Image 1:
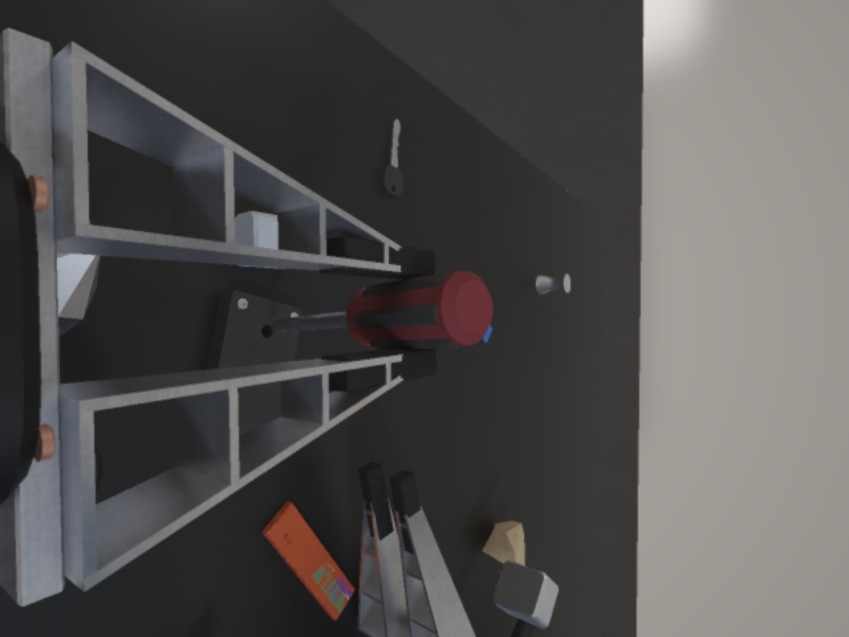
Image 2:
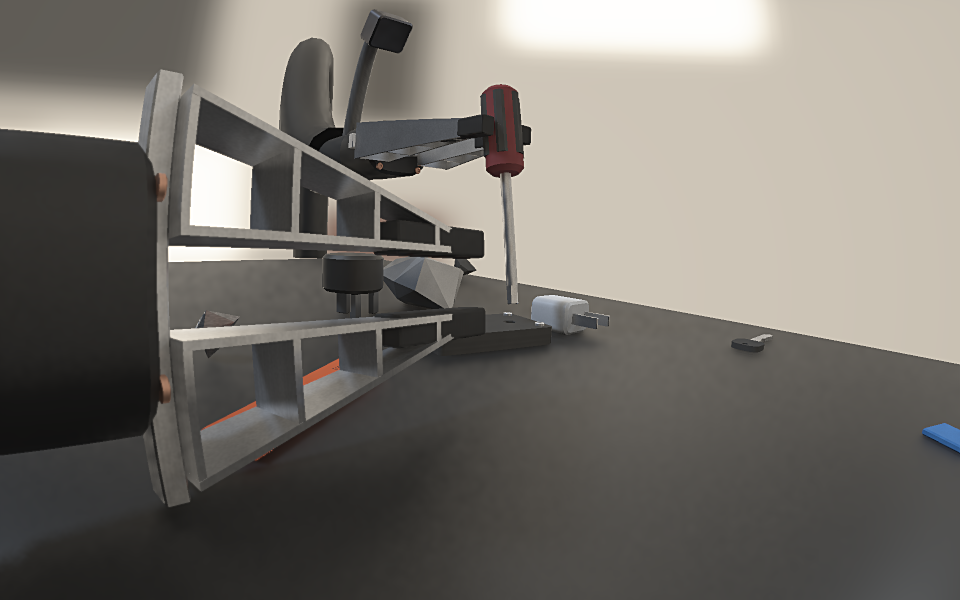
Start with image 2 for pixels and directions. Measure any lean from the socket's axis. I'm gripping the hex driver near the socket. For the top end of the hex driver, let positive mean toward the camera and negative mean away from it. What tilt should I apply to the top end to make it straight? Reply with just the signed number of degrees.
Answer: 10
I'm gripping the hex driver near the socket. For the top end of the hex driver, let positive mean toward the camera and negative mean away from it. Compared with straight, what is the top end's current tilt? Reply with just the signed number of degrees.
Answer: -10
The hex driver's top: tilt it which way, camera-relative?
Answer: Toward the camera.
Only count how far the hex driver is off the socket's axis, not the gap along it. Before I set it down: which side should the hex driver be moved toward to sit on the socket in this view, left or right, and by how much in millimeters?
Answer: Left, 1.0 millimeters
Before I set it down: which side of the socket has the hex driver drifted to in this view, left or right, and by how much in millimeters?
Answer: Right, 1.0 millimeters
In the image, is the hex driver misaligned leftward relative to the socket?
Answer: No
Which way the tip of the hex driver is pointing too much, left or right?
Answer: It points too much to the right.
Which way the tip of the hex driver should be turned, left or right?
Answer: It should be turned to the left.
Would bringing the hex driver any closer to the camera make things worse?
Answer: No
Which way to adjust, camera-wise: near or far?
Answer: Near.
